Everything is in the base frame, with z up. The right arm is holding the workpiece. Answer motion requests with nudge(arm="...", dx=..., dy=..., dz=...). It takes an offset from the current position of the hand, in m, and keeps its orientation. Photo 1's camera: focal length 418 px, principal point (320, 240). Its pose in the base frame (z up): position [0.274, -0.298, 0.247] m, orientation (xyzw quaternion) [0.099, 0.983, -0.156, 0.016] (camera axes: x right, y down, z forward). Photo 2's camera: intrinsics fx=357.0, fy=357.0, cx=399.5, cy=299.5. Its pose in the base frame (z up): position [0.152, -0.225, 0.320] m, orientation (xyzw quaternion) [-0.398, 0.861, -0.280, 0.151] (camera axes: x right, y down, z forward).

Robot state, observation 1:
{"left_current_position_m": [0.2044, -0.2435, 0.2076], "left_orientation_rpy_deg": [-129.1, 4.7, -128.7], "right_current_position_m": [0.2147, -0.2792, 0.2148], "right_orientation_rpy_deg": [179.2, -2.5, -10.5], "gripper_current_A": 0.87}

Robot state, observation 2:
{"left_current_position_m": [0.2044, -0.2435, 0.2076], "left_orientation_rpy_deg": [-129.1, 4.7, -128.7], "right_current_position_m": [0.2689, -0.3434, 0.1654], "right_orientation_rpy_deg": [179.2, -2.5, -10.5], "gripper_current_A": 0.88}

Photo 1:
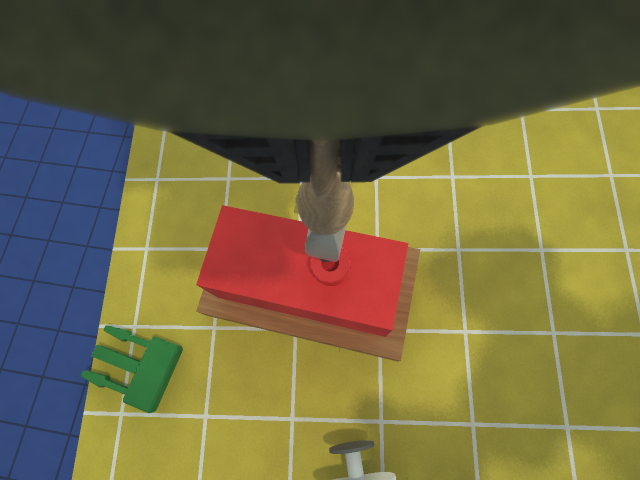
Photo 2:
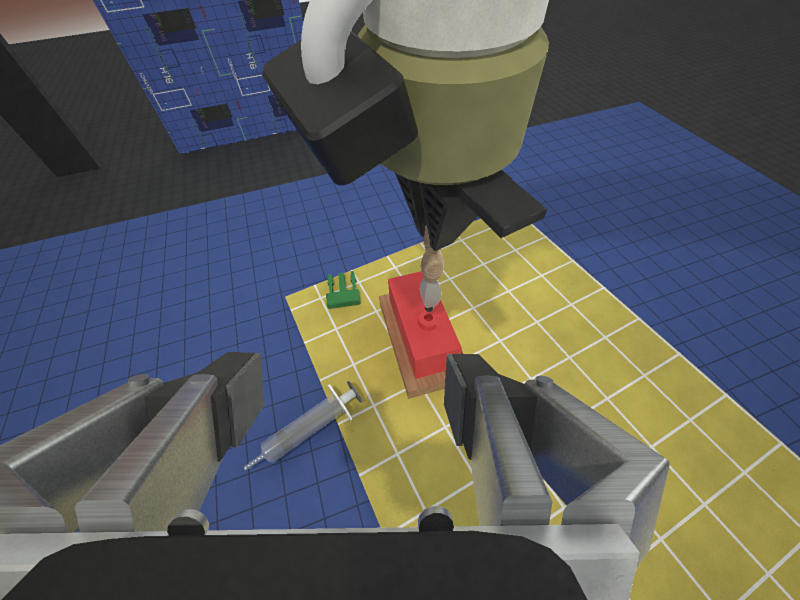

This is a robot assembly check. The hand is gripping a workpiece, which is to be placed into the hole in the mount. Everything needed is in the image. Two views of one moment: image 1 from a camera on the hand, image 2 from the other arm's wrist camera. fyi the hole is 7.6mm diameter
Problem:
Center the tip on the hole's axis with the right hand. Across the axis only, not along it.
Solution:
nudge(arm="right", dx=-0.0010, dy=0.0012, dz=0.0000)
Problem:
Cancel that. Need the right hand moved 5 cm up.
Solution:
nudge(arm="right", dx=0.0000, dy=0.0000, dz=0.0500)
